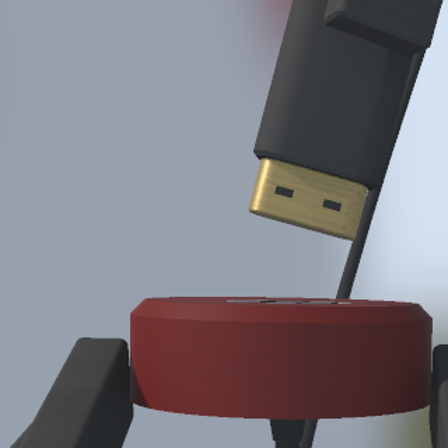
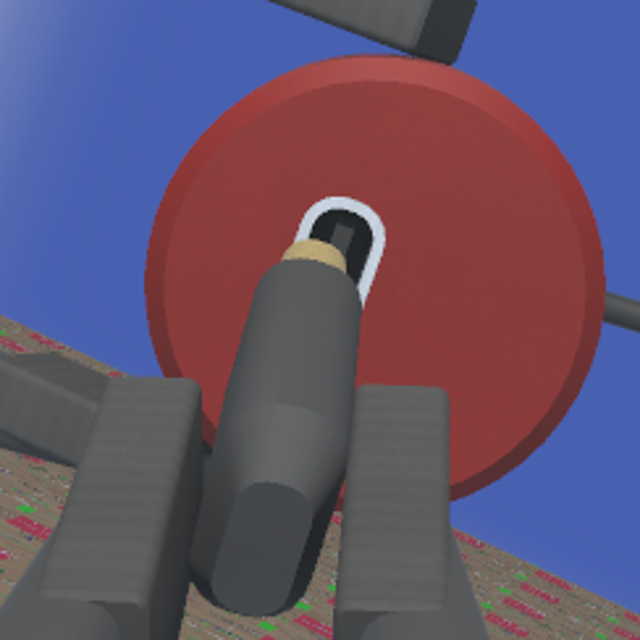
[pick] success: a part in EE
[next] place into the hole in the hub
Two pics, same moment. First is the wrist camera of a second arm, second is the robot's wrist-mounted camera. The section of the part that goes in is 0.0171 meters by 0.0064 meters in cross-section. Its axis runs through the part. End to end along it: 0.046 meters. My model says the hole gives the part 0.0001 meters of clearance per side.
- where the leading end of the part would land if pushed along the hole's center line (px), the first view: (300, 302)
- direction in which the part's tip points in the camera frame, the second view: [0.02, -0.46, 0.89]
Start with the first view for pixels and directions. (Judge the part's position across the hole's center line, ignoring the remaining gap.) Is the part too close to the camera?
Yes.
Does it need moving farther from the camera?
Yes.
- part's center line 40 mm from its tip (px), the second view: (267, 512)
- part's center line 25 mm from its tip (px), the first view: (342, 69)
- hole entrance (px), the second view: (323, 289)
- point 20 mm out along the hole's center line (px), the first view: (290, 173)
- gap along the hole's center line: 12 mm
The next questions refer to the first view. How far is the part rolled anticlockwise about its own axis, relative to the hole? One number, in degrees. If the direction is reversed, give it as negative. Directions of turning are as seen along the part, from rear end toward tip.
3
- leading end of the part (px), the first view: (301, 225)
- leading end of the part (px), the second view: (298, 318)
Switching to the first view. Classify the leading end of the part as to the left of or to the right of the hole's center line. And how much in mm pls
right, 2 mm
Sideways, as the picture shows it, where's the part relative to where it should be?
Too far right
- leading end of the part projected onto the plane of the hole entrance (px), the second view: (303, 300)
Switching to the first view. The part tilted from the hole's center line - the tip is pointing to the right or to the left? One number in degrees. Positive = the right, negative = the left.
-14
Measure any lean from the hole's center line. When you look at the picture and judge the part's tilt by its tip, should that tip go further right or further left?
The tip should go further right.
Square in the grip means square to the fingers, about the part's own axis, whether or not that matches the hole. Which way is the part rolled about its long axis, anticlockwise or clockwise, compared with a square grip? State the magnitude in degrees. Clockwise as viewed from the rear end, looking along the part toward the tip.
clockwise, 15°
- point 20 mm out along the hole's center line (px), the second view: (316, 319)
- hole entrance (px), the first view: (289, 302)
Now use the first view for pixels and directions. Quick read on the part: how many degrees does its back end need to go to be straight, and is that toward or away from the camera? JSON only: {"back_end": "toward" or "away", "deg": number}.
{"back_end": "toward", "deg": 3}
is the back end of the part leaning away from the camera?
yes
